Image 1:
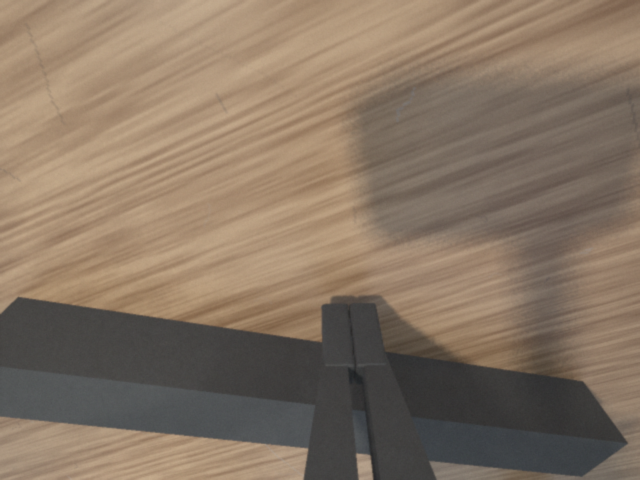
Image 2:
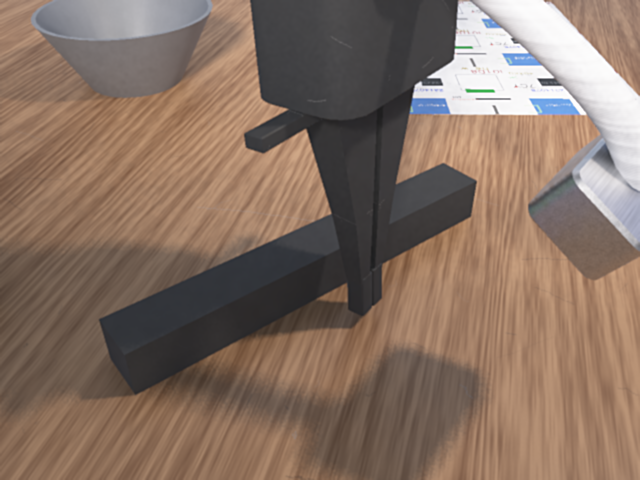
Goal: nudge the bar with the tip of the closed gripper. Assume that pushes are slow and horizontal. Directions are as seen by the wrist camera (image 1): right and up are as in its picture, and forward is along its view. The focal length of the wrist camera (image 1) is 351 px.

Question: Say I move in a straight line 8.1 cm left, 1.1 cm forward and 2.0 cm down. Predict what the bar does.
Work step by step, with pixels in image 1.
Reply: The push goes from (348, 312) to (120, 361).
In image 1, it goes mostly left.
The center of mass is at (326, 395). Projected to the push's height, it's at (326, 382).
The push's line passes above the center of mass.
Pushing left, above the center of mass, turns it counterclockwise.
Answer: It slides, and turns counterclockwise by about 10° (seen from above).
